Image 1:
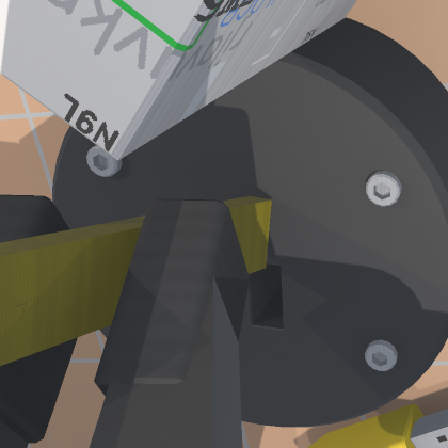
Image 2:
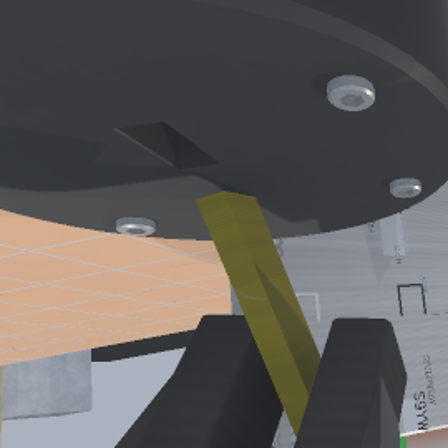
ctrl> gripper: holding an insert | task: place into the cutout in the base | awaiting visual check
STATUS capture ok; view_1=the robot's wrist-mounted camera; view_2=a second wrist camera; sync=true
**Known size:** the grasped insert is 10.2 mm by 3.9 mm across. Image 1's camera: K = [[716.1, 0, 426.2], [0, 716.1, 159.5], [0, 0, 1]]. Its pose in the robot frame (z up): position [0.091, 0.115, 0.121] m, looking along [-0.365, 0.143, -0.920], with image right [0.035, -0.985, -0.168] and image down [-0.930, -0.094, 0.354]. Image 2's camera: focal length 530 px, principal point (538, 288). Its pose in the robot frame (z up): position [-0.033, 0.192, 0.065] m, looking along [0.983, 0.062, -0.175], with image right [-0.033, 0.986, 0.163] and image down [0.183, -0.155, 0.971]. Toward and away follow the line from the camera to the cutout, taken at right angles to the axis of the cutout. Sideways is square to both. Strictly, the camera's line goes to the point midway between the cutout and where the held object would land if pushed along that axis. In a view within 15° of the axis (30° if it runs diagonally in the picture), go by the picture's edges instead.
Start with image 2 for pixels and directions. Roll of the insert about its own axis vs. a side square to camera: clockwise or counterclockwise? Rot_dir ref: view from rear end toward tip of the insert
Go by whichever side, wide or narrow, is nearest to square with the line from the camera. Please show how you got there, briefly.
Across its tip, its midline runs from (214, 202) to (240, 194)
Square to the camera, that would run from (212, 202) to (241, 194)
So it's rolled about 22° counterclockwise
=> Counterclockwise

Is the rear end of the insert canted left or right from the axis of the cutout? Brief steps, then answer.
Tip at (227, 198)
30 mm back along its center line: (305, 386)
If it were straight, that would be at (240, 405)
The difference has a component of 69.1 px right
At about 7.76 px/mm, that's 69.1 / 7.76 = 8.9 mm
Its rear end leans asin(8.9 / 30) = 17° that way, so its tip points left
=> Right

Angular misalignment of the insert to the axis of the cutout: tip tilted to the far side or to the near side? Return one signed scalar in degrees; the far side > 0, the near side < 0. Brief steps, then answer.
If it were straight, the insert would be seen about 68° from end-on
It's seen about 78° from end-on
Its rear end leans 78 - 68 = 10° to the far side, so its tip points to the near side
=> -10

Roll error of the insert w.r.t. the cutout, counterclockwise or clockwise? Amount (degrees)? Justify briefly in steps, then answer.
Across its tip, its midline runs from (214, 202) to (240, 194)
Matched to the cutout, that would run from (214, 202) to (240, 194)
So it's rolled about 0°
=> 0°

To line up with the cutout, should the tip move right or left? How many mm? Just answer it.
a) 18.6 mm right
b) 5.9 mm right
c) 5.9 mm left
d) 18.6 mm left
c

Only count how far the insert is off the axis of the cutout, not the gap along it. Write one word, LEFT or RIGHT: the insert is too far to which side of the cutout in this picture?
RIGHT

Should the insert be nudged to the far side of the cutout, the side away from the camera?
No

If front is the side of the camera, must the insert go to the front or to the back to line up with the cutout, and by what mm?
To the front, 10.8 mm.

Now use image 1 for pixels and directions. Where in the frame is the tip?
(257, 231)

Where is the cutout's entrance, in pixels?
(265, 296)

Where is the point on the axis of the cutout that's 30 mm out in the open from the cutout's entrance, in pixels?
(171, 430)

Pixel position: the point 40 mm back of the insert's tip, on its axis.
(25, 296)

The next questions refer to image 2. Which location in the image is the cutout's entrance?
(172, 148)

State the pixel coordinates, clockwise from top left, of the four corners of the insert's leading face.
(195, 200), (223, 190), (255, 196), (230, 205)

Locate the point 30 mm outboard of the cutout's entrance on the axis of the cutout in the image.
(184, 392)

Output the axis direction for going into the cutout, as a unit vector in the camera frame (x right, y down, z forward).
[-0.16, -0.97, 0.18]

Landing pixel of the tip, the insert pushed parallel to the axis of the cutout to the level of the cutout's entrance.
(226, 186)

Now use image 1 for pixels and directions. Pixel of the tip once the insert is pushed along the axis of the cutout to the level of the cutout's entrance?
(262, 226)

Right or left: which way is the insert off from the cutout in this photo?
It's off to the left.

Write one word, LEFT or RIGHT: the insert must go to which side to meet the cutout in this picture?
RIGHT
